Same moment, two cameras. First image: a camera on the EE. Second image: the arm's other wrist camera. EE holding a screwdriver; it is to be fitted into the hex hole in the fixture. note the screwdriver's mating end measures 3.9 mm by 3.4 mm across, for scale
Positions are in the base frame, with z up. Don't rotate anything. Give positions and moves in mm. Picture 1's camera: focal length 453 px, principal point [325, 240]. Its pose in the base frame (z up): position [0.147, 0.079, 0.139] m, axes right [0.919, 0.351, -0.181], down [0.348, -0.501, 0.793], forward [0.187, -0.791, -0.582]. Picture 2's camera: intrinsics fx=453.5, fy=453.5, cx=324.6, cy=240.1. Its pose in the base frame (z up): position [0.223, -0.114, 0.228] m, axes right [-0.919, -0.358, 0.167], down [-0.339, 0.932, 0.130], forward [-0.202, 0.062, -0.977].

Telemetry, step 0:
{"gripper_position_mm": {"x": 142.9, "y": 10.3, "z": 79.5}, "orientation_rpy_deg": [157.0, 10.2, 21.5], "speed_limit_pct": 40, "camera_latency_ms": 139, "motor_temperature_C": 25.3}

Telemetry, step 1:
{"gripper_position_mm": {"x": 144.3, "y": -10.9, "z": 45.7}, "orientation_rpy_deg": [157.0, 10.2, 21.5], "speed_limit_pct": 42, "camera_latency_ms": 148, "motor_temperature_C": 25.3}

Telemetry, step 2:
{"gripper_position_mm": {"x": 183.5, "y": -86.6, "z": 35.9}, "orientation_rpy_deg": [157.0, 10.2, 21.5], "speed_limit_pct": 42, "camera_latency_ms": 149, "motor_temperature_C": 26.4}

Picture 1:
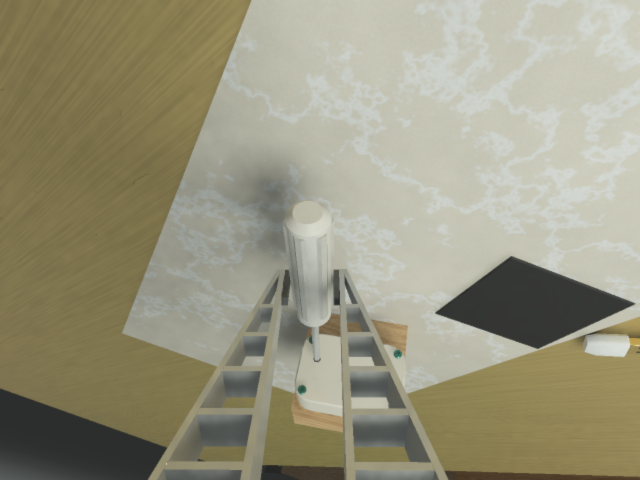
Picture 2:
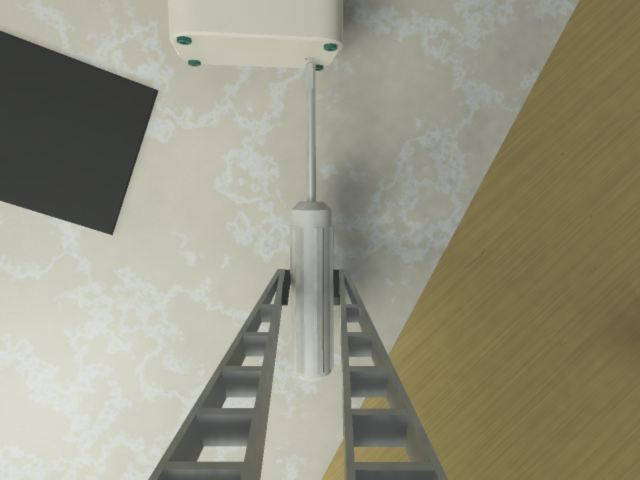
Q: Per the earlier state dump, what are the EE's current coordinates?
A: {"x": 183.5, "y": -86.6, "z": 35.9}

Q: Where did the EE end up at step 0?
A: {"x": 142.9, "y": 10.3, "z": 79.5}
